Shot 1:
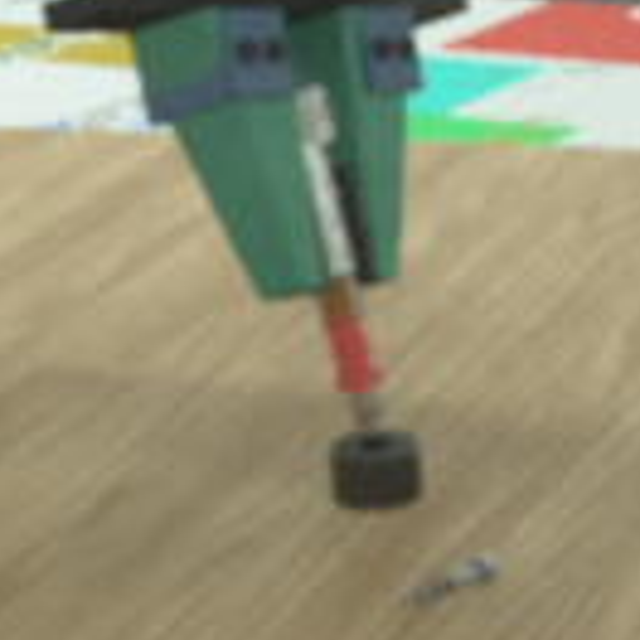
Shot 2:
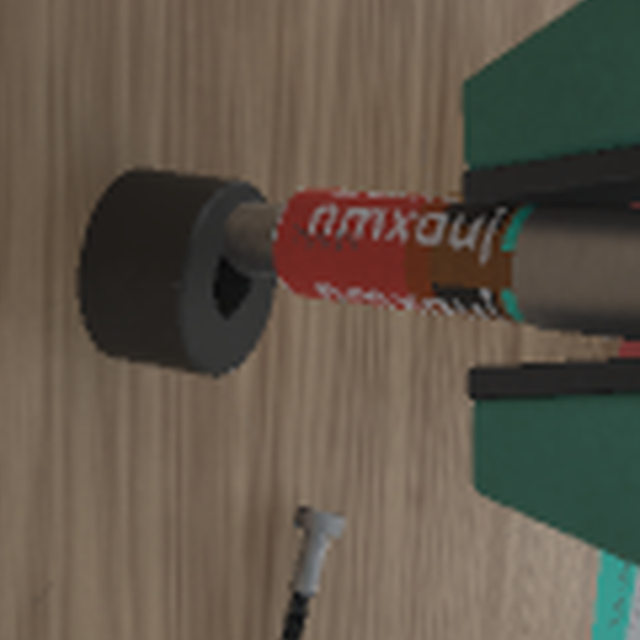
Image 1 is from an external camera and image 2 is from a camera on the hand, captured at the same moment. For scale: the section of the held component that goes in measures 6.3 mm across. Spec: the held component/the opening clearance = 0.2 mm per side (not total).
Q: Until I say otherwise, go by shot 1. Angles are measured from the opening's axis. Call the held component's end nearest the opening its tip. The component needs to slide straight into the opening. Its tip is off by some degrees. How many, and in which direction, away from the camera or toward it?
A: 11 degrees, toward the camera.
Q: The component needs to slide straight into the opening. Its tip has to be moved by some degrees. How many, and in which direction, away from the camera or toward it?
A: 11 degrees, away from the camera.
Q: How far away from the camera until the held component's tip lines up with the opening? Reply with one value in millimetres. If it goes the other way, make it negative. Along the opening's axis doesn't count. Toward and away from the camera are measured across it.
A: -5.2
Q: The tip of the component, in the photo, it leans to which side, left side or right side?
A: right
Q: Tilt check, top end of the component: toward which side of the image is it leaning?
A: Left
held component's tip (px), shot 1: (370, 422)
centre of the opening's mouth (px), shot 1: (374, 444)
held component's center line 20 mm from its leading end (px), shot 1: (344, 324)
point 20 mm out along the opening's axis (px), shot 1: (367, 346)
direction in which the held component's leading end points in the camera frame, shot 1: [0.25, 0.96, 0.15]
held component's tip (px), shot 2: (247, 237)
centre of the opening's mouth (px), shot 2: (234, 280)
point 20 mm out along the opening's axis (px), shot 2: (444, 313)
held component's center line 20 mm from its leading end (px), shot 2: (434, 254)
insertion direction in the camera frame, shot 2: [-0.87, -0.15, 0.47]
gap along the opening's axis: 2.5 mm
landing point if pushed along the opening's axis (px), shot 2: (221, 233)
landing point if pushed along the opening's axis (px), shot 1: (371, 435)
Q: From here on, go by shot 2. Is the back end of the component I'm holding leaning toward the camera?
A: Yes.
